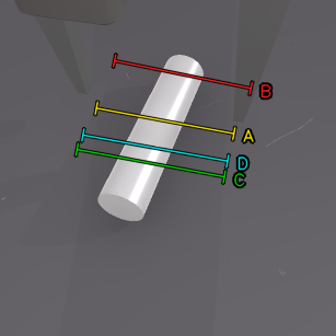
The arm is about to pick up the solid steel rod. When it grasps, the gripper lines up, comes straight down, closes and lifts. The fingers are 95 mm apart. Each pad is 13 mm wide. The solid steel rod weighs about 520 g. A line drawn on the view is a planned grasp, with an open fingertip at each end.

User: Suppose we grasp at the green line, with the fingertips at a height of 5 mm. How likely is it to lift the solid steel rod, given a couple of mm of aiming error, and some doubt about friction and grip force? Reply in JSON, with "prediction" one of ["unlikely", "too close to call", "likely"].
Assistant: {"prediction": "likely"}
